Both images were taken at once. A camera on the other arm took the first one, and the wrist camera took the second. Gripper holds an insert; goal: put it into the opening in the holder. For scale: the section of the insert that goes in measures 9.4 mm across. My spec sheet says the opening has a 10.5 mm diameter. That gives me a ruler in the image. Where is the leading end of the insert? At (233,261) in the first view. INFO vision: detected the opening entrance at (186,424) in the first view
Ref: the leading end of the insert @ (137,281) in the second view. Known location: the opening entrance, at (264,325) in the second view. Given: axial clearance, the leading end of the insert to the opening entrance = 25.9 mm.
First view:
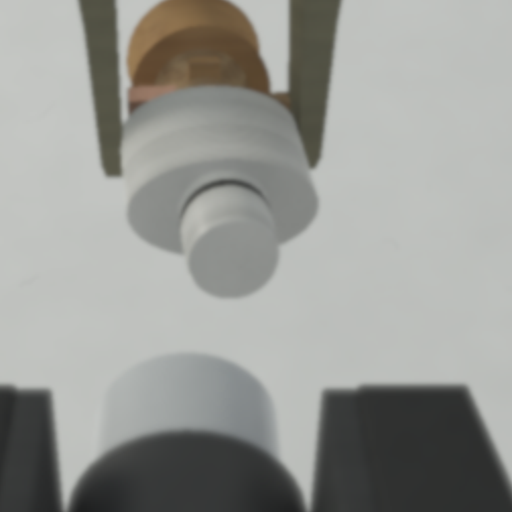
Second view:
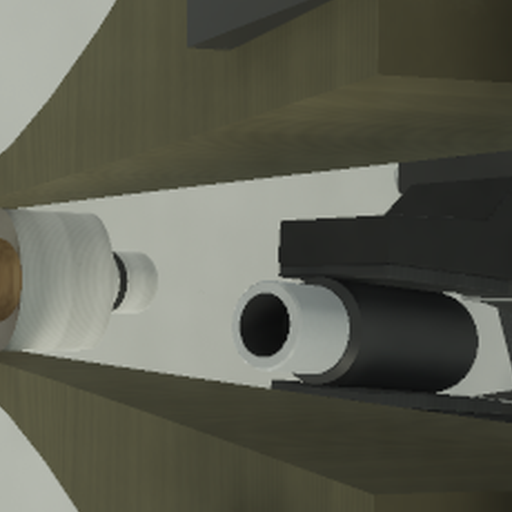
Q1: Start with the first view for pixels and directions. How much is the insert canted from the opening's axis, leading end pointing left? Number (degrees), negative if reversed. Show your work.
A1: Leading end at (233,261)
30 mm back along its center line: (205,117)
If it were straight, that would be at (225,130)
The difference has a component of 20.3 px left
At about 8.51 px/mm, that's 20.3 / 8.51 = 2.4 mm
Its tail end leans asin(2.4 / 30) = 5° that way, so its leading end points right
Answer: -5
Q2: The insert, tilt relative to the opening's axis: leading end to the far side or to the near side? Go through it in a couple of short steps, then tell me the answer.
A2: Leading end at (233,261)
30 mm back along its center line: (205,117)
If it were straight, that would be at (225,130)
The difference has a component of 13.7 px to the near side
At about 8.21 px/mm, that's 13.7 / 8.21 = 1.7 mm
Its tail end leans asin(1.7 / 30) = 3° that way, so its leading end points to the far side
Answer: Far side
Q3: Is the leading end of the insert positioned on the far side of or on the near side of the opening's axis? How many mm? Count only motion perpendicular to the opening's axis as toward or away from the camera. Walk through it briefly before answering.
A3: The first view: leading end at (233,261), opening at (186,424)
The second view: leading end at (137,281), opening at (264,325)
Let g be the gap along the axis, d the offset away from the first view's camera, and s the offset to the right in the first view
s ≈ 4.6 mm
In the first view it looks 16.0 mm out along the axis: 0.62 g - 0.78 d + 0.03 s = 16.0
In the second view it looks 18.3 mm out along the axis: 0.7 g + 0.72 d = 18.3
Solving: g = 25.9 mm, d = 0.2 mm
Answer: 0.2 mm to the far side
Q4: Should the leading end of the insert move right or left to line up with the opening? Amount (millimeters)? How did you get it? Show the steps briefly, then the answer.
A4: Leading end at (233,261), opening at (186,424)
Gap along the axis ≈ 25.9 mm
Pushed straight in, it lands at (243,426)
Its miss has a component of 56.2 px right
Scale that way ≈ 12.35 px/mm
Offset = 56.2 / 12.35 = 4.6 mm
Answer: 4.6 mm left
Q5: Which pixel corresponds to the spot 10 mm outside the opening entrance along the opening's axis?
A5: (186,353)
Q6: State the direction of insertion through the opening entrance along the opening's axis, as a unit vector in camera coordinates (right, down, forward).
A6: [0.00, 0.67, -0.74]
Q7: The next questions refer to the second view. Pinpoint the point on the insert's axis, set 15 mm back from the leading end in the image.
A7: (58,280)
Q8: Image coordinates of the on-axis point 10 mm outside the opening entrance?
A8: (216,320)
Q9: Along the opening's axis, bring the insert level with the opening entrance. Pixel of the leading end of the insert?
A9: (265,296)
